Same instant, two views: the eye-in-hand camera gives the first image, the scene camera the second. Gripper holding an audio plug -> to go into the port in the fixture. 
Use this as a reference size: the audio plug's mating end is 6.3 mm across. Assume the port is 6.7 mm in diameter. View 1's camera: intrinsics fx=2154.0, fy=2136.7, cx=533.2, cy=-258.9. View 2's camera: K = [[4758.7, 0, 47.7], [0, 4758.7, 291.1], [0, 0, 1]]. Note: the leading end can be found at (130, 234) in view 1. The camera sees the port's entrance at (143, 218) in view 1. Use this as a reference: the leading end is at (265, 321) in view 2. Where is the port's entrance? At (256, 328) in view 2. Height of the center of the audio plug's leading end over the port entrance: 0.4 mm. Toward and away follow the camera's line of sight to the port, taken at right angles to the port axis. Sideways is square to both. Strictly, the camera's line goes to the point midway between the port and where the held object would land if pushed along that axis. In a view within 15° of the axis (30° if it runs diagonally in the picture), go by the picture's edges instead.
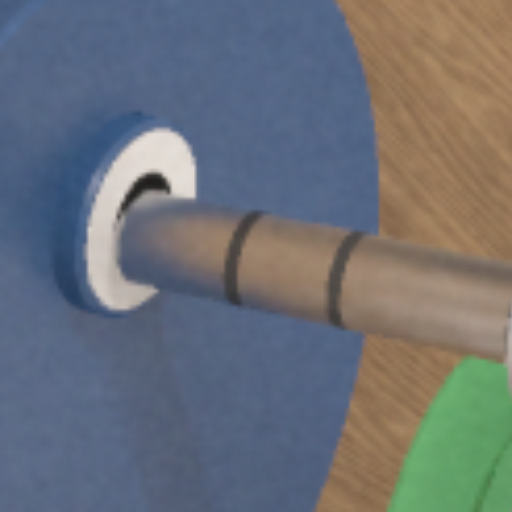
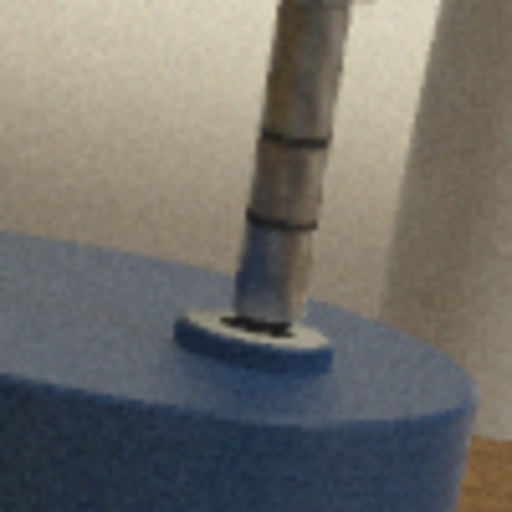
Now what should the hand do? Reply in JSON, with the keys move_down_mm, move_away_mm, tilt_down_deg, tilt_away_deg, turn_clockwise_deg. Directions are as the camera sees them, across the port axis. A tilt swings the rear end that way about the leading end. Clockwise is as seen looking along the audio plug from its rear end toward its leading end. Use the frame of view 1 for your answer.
{"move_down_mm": -1.2, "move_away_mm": 1.5, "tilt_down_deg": 3, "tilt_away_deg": -4, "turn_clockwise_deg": 0}
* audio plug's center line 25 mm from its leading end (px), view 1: (466, 304)
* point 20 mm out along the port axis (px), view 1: (392, 286)
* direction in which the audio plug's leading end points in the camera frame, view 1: [-0.93, -0.10, 0.35]
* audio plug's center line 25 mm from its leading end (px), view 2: (308, 44)
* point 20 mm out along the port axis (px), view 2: (300, 103)
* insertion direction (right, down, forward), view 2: [-0.18, 0.97, 0.18]
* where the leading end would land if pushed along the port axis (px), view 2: (264, 325)
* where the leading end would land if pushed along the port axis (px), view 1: (126, 233)
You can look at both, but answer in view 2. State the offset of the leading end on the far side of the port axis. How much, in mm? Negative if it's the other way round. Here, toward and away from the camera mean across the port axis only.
2
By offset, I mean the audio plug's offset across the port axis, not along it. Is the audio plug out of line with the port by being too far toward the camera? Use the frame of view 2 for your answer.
No
